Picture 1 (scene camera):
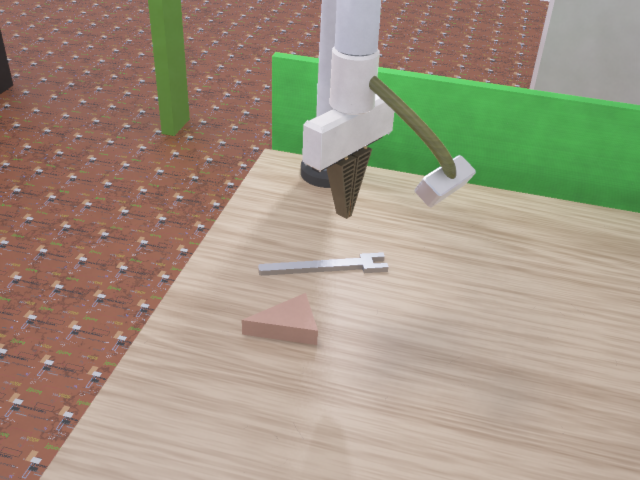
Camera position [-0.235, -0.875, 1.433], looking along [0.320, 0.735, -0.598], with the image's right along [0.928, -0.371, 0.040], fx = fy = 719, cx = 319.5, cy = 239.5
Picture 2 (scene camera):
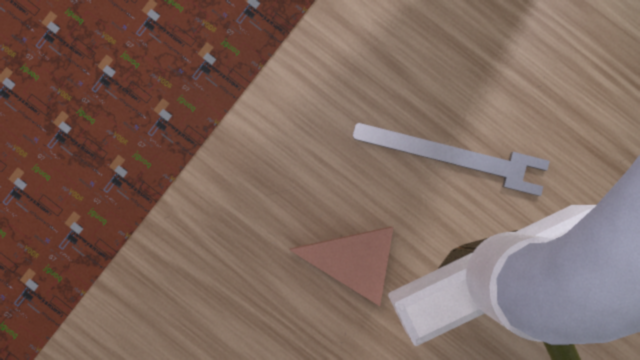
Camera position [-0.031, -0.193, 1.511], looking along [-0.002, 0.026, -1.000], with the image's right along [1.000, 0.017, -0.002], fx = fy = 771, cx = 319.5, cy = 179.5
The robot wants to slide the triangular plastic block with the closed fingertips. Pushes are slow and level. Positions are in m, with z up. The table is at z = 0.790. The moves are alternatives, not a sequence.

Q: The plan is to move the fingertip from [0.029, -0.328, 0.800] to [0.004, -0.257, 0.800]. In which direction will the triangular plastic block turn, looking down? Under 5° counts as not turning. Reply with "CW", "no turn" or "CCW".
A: CCW

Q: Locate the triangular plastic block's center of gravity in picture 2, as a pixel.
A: [353, 260]

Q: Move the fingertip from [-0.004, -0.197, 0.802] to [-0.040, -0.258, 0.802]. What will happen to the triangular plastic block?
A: It slides, and turns counterclockwise by about 35° (seen from above).

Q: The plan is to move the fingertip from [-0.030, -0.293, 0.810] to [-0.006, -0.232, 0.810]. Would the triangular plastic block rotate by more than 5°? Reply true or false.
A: true

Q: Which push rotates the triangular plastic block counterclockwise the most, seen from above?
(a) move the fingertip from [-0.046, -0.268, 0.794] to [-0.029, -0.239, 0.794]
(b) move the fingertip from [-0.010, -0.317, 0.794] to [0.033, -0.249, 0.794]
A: (b)

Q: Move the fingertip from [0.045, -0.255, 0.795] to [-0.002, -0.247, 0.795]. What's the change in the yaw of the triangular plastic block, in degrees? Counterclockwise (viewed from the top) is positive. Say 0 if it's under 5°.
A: 0

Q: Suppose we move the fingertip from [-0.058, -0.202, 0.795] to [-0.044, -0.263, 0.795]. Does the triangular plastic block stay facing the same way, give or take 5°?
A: No.

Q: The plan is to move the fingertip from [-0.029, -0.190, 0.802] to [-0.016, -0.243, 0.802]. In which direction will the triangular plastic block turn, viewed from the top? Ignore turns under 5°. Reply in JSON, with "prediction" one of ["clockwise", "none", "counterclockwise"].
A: {"prediction": "counterclockwise"}

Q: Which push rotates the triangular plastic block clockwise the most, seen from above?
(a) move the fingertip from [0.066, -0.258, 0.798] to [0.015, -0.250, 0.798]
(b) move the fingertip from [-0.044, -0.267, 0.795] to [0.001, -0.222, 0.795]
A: (b)
